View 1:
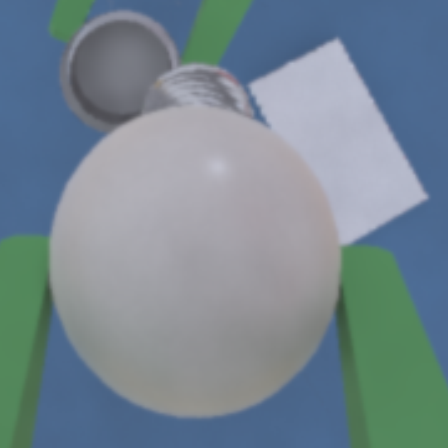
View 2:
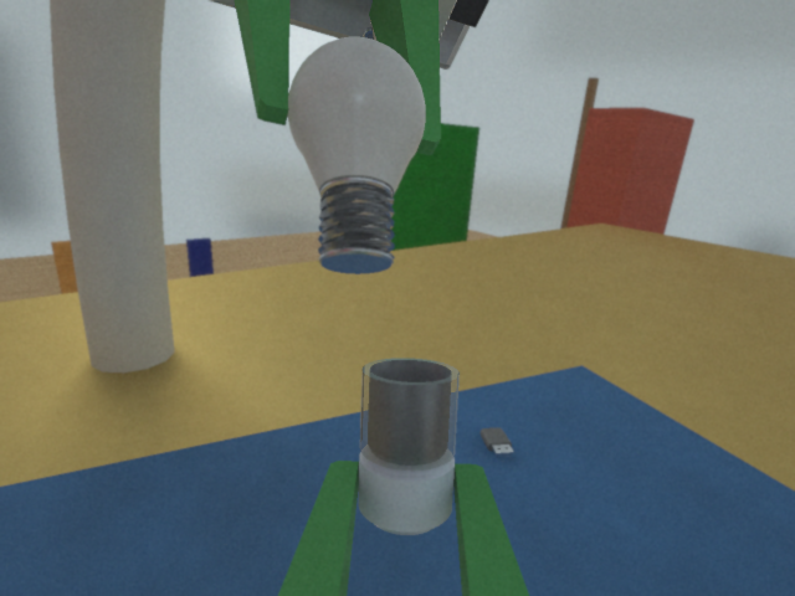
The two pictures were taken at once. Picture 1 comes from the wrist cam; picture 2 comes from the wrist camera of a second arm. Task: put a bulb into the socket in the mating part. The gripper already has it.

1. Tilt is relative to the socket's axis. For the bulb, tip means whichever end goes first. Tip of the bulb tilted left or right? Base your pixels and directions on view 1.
Right

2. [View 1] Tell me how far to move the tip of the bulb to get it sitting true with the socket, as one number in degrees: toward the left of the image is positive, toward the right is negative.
4°

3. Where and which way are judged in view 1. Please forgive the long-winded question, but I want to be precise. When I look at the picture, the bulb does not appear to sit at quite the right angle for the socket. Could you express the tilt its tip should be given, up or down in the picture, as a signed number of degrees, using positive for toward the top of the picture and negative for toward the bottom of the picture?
-18°

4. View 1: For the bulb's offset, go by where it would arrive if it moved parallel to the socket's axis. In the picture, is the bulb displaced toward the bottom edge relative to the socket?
Yes

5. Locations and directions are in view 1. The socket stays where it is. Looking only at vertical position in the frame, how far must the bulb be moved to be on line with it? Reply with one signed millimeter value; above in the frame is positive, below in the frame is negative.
+3.7 mm

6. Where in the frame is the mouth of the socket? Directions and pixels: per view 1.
[121, 72]

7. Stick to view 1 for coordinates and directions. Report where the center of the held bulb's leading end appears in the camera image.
[197, 112]

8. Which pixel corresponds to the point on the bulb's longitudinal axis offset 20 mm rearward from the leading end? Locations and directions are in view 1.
[195, 194]

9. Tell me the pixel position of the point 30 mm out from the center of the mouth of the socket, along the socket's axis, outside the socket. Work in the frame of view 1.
[117, 90]

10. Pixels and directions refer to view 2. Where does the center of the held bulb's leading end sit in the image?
[356, 264]

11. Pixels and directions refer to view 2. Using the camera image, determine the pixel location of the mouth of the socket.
[410, 370]

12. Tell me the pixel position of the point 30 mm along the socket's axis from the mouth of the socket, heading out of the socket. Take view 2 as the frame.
[417, 206]

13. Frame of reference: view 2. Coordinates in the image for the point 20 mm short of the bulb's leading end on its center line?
[357, 163]

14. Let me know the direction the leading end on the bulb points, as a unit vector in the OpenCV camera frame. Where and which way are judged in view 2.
[0.01, 0.98, -0.21]

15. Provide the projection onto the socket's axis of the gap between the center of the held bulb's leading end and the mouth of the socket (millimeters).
19.2

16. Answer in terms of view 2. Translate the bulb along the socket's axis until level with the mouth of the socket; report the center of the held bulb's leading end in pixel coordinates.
[353, 368]

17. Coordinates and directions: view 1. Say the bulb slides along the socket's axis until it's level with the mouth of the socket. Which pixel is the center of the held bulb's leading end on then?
[188, 97]

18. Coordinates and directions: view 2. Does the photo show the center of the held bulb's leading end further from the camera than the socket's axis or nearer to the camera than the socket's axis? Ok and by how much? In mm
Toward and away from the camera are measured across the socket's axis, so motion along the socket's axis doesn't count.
0.0 mm
